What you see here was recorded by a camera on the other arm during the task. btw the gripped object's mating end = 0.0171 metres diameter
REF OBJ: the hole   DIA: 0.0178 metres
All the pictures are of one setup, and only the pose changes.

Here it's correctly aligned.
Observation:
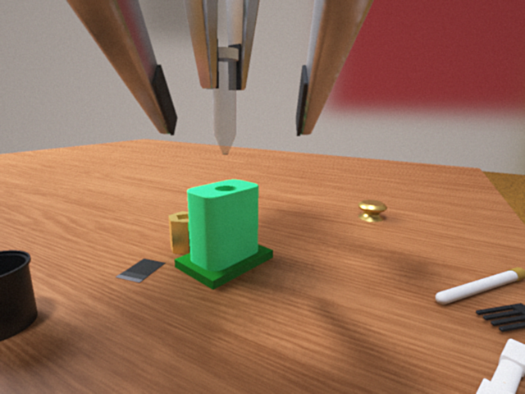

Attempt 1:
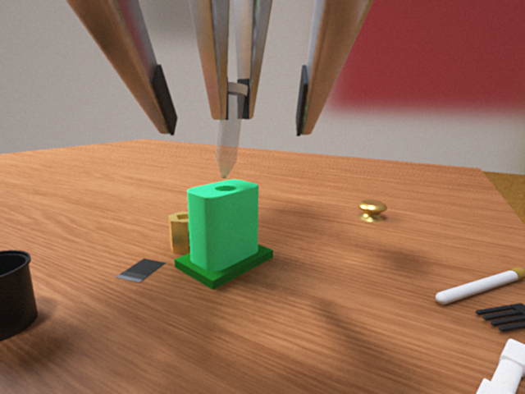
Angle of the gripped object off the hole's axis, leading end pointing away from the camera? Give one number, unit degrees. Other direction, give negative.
-5

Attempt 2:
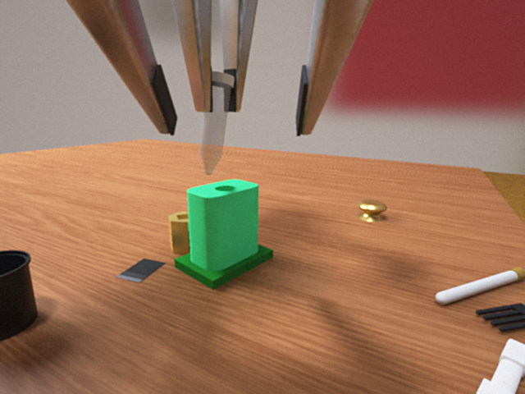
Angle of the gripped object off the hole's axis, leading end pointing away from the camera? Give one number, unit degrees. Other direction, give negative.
-7
